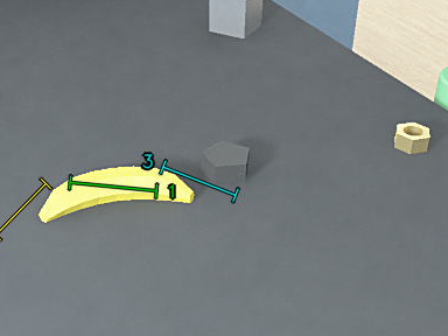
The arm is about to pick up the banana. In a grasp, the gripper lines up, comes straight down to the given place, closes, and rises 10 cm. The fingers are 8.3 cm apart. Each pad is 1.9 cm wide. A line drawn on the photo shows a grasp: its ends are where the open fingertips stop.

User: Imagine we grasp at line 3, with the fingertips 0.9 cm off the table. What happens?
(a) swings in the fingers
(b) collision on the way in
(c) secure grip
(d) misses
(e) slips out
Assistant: d
